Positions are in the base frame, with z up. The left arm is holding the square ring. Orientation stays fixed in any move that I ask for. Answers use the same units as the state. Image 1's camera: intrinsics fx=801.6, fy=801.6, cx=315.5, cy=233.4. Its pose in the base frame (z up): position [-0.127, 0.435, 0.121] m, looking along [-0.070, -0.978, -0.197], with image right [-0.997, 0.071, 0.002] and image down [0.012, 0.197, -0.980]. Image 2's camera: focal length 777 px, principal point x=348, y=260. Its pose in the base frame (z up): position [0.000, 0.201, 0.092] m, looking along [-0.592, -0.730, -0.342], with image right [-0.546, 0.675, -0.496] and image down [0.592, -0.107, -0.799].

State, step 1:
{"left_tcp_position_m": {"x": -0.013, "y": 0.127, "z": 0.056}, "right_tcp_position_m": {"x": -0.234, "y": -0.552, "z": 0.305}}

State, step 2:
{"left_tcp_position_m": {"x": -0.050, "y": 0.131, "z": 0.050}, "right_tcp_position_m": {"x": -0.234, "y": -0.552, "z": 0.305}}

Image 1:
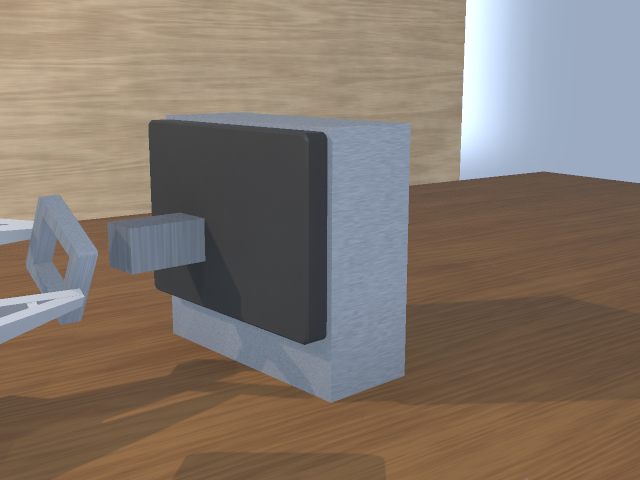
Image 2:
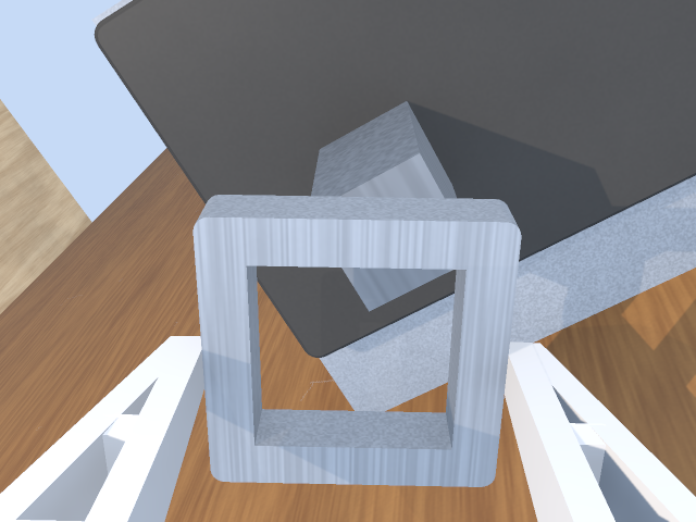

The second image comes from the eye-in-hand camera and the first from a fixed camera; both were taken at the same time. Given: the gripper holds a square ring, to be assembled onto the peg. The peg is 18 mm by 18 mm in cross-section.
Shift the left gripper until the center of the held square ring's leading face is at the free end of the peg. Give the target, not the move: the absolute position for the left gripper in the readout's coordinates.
{"x": -0.068, "y": 0.127, "z": 0.053}
